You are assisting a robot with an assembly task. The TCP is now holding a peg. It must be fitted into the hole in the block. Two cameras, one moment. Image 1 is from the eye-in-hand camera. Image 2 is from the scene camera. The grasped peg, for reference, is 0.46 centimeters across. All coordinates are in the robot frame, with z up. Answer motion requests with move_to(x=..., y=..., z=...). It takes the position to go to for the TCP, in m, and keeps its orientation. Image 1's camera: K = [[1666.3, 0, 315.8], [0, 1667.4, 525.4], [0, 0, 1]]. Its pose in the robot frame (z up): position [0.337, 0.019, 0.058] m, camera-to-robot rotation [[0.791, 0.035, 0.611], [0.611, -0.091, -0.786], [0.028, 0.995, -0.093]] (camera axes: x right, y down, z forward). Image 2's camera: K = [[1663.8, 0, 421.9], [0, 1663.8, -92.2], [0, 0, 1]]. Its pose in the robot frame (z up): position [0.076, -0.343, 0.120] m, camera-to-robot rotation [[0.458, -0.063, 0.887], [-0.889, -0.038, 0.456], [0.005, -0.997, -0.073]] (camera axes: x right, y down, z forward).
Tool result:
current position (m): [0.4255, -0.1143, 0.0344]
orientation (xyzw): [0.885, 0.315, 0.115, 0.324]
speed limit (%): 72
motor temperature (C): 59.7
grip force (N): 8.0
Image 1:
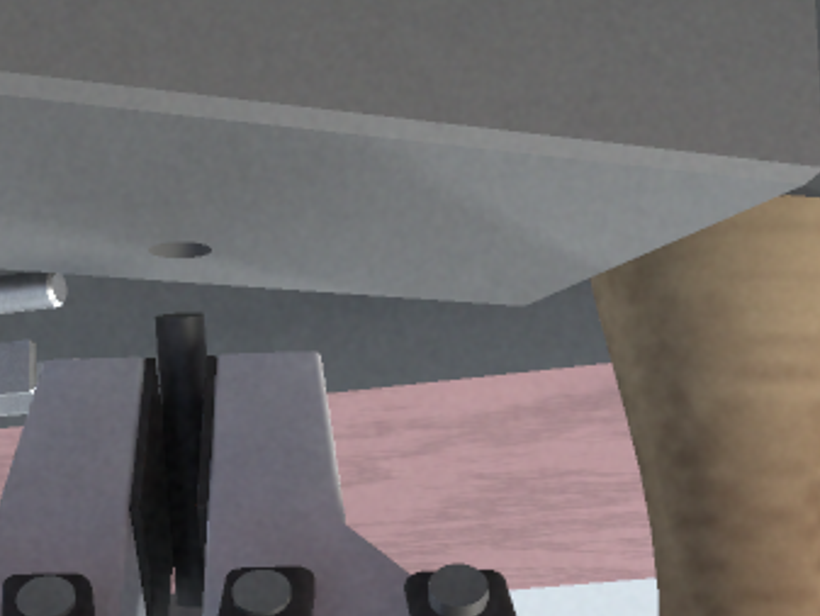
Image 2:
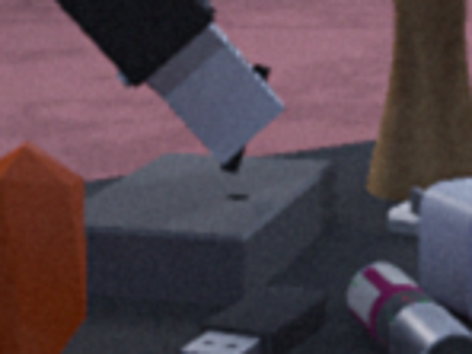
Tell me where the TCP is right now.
[0.4255, -0.1143, 0.0344]
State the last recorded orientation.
[0.885, 0.315, 0.115, 0.324]
